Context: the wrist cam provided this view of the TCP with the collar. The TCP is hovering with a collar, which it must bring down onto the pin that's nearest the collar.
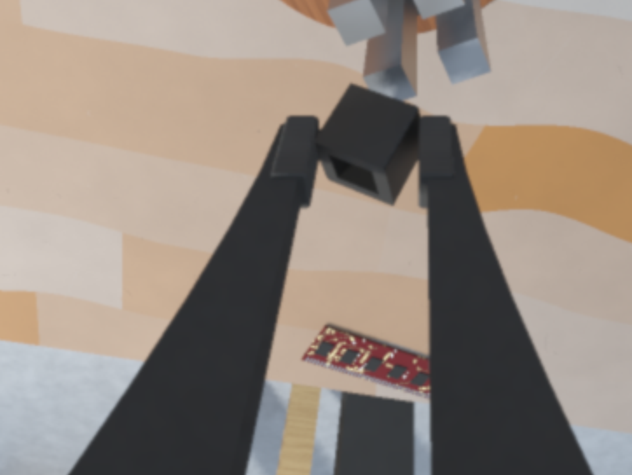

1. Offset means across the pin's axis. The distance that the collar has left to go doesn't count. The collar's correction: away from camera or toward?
Away from the camera.
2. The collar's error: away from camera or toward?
Toward the camera.
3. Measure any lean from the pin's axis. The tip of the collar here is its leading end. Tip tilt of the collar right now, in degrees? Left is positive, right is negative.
-24°
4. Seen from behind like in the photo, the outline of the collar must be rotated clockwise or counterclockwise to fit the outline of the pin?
counterclockwise
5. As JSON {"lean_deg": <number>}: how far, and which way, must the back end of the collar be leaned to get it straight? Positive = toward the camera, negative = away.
{"lean_deg": 25}
